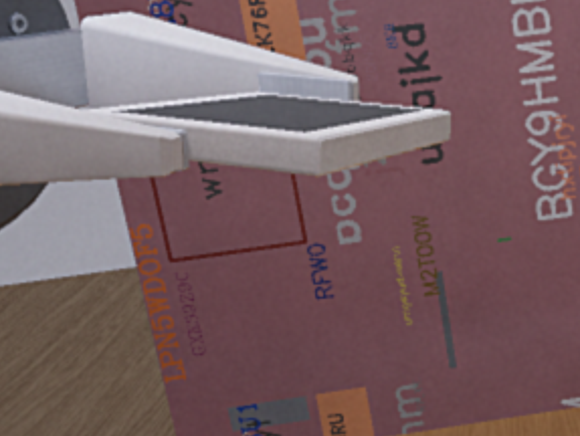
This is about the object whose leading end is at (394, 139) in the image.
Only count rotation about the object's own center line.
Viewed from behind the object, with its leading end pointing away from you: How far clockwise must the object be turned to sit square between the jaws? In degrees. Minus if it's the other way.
5.8

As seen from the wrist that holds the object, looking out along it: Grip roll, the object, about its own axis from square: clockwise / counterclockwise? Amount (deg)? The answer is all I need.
5.8° counterclockwise

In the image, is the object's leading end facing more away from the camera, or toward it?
toward
